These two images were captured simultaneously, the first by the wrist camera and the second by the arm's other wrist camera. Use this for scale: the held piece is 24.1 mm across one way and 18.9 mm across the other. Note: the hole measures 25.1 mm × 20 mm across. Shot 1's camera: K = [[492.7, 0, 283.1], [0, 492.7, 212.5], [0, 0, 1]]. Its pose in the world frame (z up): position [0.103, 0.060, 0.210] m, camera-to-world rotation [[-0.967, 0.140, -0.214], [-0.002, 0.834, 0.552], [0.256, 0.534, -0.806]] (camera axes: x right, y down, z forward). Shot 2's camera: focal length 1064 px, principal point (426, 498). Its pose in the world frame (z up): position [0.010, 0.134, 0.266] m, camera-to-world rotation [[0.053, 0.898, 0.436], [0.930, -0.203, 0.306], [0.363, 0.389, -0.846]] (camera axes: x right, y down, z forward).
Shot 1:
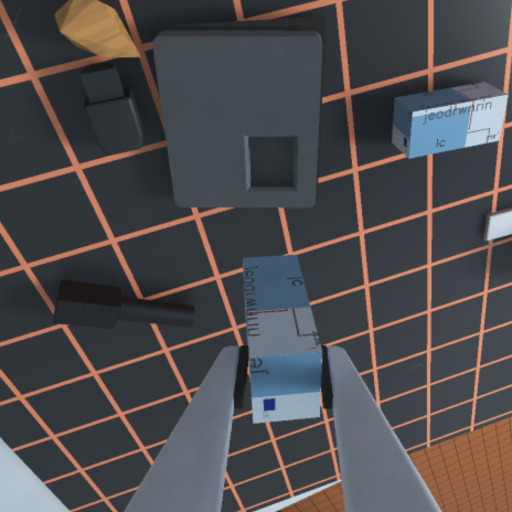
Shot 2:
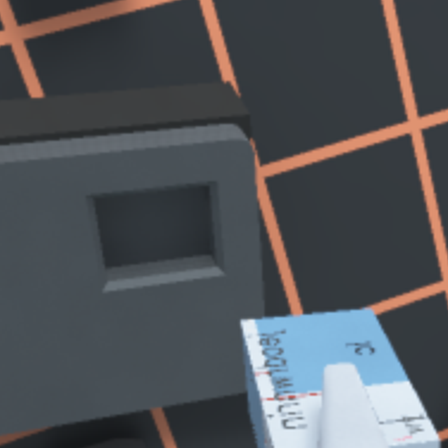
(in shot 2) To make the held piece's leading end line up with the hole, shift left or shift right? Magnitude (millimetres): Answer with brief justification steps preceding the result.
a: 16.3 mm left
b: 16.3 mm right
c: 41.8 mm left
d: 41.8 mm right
Tip at (309, 361), hole at (159, 237)
Gap along the axis ≈ 60.2 mm
Pushed straight in, it lands at (233, 224)
Its miss has a component of 72.5 px right
Scale that way ≈ 4.45 px/mm
Offset = 72.5 / 4.45 = 16.3 mm
Answer: a

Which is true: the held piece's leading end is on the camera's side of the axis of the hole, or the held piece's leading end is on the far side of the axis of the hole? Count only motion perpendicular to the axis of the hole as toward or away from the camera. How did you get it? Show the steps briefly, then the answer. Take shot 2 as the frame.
Shot 2: tip at (309, 361), hole at (159, 237)
Shot 1: tip at (270, 284), hole at (271, 164)
Let g be the gap along the axis, d the offset away from shot 2's camera, and s the offset to the right in shot 2
s ≈ 16.3 mm
In shot 2 it looks 30.3 mm out along the axis: 0.45 g + 0.89 d - 0.06 s = 30.3
In shot 1 it looks 1.6 mm across the axis (right is positive): -0.93 d + 0.37 s = 1.6
Solving: g = 60.1 mm, d = 4.8 mm
Answer: far side

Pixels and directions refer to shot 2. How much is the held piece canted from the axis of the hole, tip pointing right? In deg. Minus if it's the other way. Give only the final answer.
+5

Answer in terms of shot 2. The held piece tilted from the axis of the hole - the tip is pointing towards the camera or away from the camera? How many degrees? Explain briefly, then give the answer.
If it were straight, the held piece would be seen about 36° from end-on
It's seen about 27° from end-on
Its rear end leans 36 - 27 = 9° towards the camera, so its tip points away from the camera
Answer: away, 9°
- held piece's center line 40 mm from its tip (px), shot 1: (282, 364)
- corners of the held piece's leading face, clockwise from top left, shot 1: (242, 257), (296, 254), (296, 310), (245, 313)
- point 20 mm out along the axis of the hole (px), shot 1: (270, 187)
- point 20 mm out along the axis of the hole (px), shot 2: (176, 278)
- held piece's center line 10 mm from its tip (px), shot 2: (318, 385)
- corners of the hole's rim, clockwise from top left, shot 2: (94, 201), (210, 188), (218, 269), (108, 285)
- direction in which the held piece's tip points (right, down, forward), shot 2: [-0.25, -0.54, 0.81]
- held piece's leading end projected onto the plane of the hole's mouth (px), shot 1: (273, 196)
